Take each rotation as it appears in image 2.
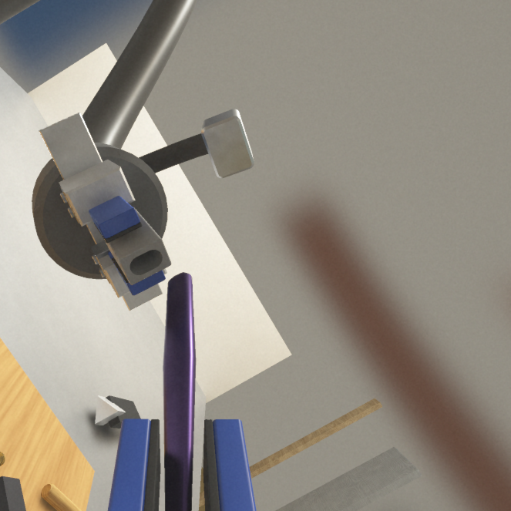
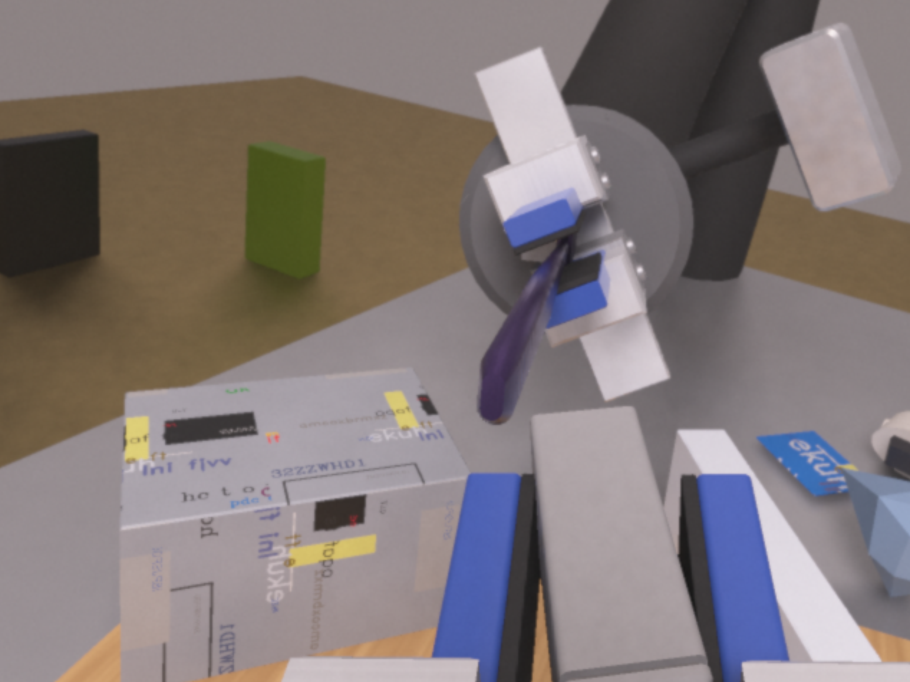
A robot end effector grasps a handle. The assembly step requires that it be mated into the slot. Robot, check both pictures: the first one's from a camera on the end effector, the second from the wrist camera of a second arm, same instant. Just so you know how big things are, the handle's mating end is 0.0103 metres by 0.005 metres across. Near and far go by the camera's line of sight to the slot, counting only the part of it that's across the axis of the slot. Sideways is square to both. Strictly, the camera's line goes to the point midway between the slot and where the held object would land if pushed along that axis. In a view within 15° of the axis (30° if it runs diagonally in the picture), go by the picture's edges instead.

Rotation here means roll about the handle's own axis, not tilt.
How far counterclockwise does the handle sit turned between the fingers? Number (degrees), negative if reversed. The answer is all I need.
-26.6
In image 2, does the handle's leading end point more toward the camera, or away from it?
Toward
